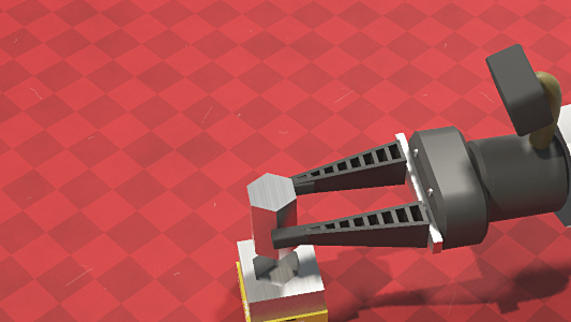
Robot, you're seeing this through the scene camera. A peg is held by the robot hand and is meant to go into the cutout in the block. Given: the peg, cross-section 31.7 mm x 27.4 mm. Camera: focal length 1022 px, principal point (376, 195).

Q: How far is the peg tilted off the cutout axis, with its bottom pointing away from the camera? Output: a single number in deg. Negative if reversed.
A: 0
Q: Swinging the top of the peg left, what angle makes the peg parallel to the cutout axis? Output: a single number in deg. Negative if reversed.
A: 0
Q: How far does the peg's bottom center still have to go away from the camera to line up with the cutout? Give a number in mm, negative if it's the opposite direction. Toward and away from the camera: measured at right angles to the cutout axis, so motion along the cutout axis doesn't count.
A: 0.8
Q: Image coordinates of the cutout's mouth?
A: (276, 265)
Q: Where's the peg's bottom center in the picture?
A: (274, 240)
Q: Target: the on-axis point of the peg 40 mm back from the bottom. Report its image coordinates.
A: (272, 199)
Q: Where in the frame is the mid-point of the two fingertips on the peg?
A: (266, 215)
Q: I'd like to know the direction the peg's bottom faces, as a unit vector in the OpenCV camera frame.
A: [-0.03, 0.66, 0.75]
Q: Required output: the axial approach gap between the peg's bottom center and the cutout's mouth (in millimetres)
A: 26.8 mm
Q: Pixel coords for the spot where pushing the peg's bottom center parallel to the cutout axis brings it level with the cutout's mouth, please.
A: (276, 266)
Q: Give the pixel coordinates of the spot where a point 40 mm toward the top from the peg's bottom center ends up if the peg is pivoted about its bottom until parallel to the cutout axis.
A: (272, 199)
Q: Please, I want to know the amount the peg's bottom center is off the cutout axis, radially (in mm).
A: 0.8 mm
